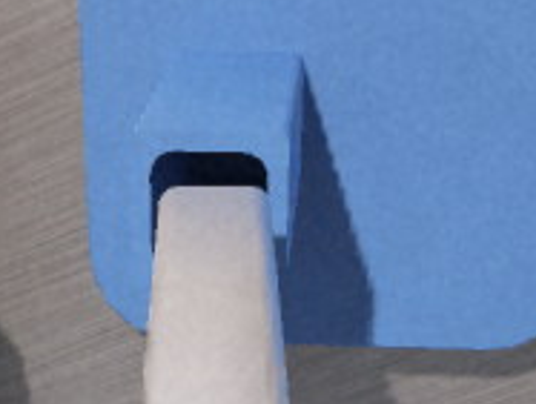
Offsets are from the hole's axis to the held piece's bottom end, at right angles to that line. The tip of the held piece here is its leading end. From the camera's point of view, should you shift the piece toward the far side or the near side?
The far side
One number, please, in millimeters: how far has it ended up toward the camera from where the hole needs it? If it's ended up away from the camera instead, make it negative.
+0.7 mm
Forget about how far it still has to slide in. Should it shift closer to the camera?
No
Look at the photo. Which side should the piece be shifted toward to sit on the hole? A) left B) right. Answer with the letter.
A
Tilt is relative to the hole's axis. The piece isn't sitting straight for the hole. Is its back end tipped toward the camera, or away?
Away
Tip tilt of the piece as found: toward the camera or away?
As found, the tip is tilted 2° toward the camera.
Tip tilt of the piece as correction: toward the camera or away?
As correction, the tip should be tilted 2° away from the camera.
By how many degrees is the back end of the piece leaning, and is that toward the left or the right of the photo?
5°, toward the right.
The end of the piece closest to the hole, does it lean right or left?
It leans left.
